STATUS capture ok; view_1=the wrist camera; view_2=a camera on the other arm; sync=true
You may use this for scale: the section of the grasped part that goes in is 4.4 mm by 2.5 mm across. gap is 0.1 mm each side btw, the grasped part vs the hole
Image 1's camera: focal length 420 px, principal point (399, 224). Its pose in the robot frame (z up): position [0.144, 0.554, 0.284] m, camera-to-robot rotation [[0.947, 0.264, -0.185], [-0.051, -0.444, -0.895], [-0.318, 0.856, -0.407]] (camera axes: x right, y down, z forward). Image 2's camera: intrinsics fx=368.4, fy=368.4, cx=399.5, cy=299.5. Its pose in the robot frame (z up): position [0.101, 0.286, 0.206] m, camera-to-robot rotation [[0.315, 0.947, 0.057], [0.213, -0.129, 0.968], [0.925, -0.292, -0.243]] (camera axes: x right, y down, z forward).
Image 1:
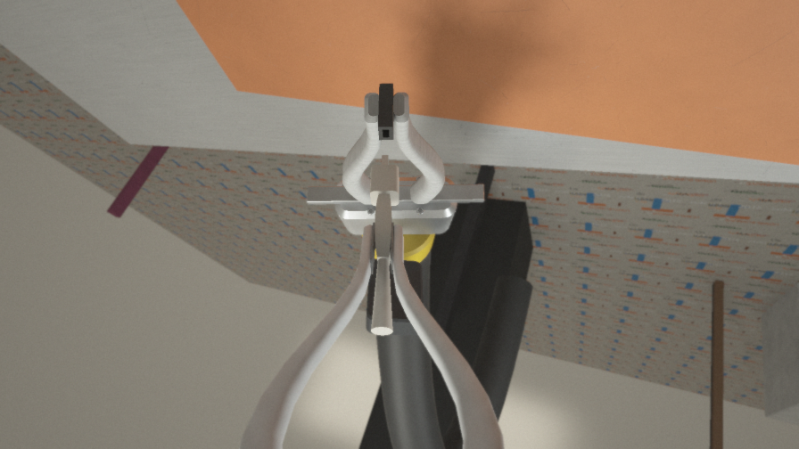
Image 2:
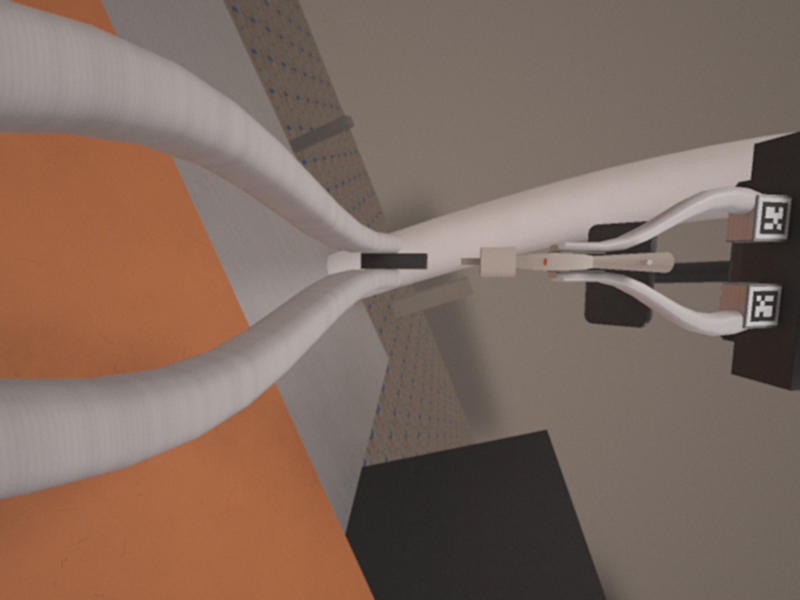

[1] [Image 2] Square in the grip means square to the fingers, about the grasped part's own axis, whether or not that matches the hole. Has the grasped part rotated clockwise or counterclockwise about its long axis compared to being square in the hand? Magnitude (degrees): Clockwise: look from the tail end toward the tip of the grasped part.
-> Hard to tell from this view: probably between 28 deg clockwise and 4 deg counterclockwise. A closer look or another angle would help.
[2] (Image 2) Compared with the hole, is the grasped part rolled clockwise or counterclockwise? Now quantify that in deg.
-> Hard to tell from this view: probably between 13 deg clockwise and 19 deg counterclockwise. I'd look again from closer, or from another side.
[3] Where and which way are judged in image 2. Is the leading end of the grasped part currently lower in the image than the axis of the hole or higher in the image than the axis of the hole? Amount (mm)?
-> 0 mm
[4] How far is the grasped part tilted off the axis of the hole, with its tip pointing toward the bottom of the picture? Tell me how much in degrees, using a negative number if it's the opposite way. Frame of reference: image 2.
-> 0
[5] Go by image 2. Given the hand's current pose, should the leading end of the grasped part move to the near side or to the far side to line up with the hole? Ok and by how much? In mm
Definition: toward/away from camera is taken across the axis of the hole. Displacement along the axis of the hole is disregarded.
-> 0 mm
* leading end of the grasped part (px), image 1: (385, 158)
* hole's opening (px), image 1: (385, 133)
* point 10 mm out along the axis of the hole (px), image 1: (385, 153)
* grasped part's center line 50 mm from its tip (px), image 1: (382, 280)
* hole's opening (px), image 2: (426, 261)
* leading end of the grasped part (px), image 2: (461, 261)
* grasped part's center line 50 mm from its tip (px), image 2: (610, 262)
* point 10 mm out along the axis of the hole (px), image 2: (454, 261)
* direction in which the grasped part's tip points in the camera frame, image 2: [-0.99, -0.02, 0.17]
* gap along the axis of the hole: 12 mm
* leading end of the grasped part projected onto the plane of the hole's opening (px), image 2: (426, 261)
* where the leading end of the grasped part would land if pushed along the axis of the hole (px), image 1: (385, 133)
